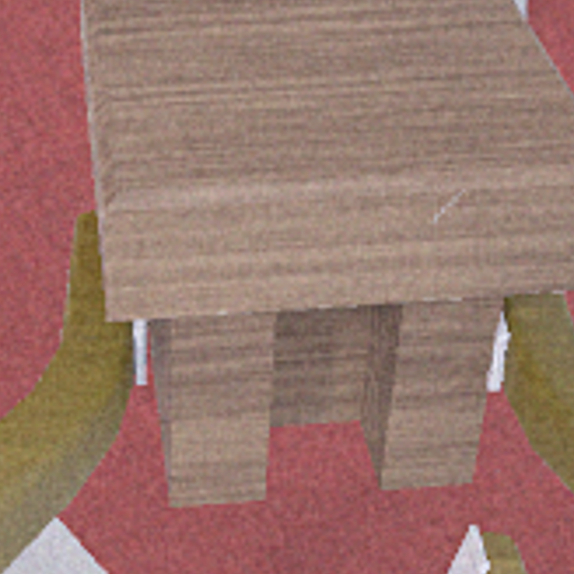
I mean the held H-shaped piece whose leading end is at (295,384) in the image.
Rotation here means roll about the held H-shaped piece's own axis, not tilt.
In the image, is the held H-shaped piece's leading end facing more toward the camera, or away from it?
Away
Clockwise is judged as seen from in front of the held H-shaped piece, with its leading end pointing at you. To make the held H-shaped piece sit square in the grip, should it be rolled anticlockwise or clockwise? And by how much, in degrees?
Anticlockwise, 7 degrees
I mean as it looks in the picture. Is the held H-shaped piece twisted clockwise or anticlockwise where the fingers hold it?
Anticlockwise
